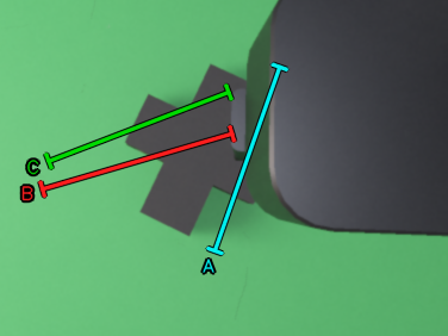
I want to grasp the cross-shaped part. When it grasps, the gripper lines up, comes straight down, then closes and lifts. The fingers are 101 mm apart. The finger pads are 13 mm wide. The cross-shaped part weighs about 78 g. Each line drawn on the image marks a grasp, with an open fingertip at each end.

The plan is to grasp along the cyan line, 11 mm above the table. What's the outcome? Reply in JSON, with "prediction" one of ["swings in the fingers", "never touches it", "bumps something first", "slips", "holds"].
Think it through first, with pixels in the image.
Open fingertips: (214, 250) and (279, 67)
Way in: clear.
The fingers overlap it by 15 mm from their tips.
Width at the pads: 27 mm
Once gripped, the pads press on it head-on.
Weight: about 78 g
Center of mass: (198, 149), 25 mm horizontally from the middle of where it's gripped
The pads can hold that.
Answer: {"prediction": "holds"}
